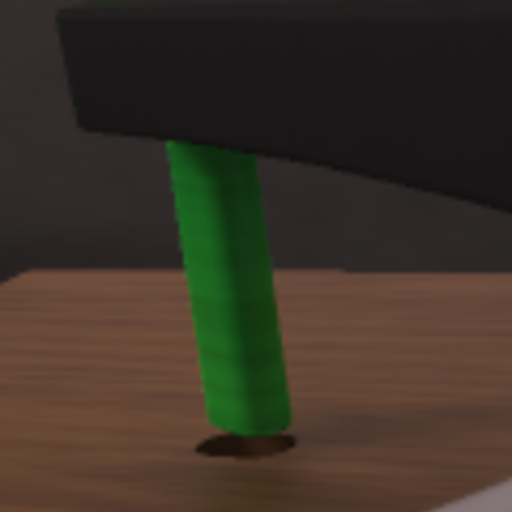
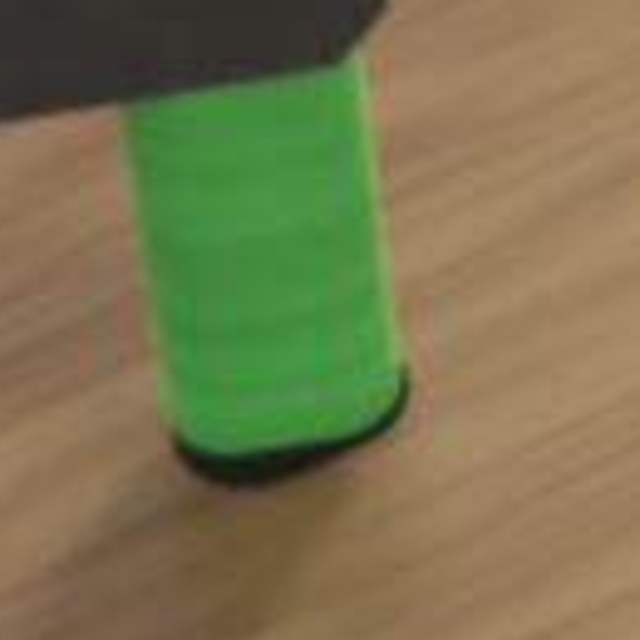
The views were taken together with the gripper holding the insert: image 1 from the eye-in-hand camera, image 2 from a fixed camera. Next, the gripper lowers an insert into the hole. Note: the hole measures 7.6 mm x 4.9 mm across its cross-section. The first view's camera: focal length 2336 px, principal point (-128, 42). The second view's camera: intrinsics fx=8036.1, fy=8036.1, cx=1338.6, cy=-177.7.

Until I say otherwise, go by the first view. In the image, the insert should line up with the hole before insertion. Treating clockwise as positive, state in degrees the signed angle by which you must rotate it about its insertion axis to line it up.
-22°

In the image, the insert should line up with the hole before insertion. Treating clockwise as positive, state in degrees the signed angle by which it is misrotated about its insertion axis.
+22°

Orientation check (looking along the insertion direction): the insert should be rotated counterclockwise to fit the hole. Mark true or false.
True

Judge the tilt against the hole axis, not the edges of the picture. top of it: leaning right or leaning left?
right

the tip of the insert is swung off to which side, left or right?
left
